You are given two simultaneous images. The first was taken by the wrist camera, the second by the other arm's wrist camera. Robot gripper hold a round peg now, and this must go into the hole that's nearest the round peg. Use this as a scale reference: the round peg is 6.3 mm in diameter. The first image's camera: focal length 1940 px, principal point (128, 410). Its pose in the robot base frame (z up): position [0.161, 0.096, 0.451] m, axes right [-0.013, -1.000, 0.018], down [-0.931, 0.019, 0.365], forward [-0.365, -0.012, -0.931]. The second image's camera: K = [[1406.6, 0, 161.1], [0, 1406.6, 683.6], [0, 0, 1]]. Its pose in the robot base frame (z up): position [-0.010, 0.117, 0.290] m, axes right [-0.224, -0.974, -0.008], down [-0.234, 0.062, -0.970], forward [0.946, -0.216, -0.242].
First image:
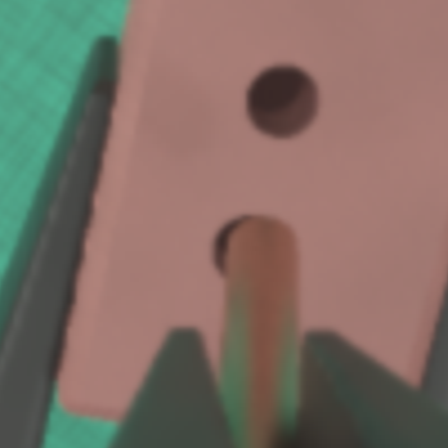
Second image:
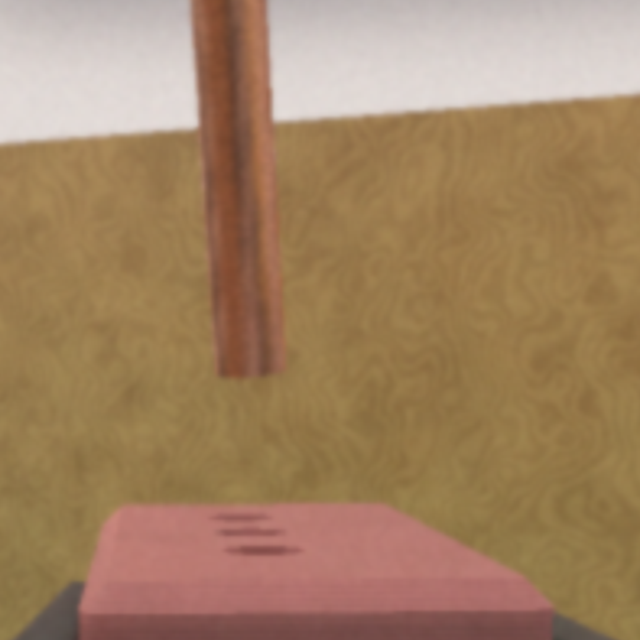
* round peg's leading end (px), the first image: (263, 249)
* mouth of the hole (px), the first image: (248, 251)
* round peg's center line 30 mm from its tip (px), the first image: (256, 398)
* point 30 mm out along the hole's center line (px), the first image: (278, 346)
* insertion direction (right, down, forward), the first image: [-0.02, -0.34, 0.94]
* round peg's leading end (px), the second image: (250, 372)
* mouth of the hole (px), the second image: (263, 550)
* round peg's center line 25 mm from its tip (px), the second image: (232, 61)
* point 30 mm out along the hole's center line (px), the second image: (265, 187)
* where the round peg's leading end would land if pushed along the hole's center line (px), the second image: (250, 545)
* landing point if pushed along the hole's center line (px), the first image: (249, 208)
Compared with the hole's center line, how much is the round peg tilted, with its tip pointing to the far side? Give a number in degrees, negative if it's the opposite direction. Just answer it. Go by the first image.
-5
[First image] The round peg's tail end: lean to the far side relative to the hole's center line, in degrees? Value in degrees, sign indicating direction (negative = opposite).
5
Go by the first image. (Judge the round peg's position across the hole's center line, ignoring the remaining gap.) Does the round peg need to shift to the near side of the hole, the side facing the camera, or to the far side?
far
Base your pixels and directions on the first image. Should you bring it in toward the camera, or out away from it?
Out away from it
